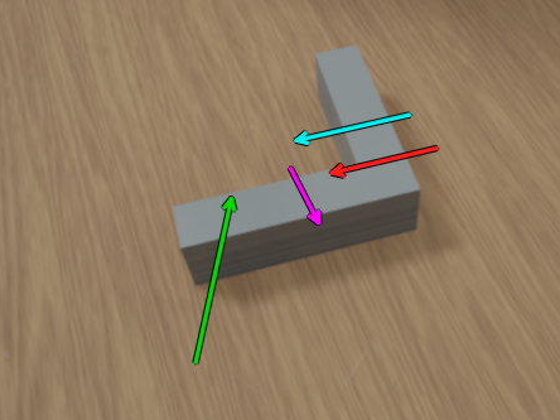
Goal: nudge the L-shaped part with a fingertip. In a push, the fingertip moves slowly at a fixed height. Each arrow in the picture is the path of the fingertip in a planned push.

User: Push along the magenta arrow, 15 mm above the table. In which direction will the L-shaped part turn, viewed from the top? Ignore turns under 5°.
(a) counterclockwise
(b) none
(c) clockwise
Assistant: a
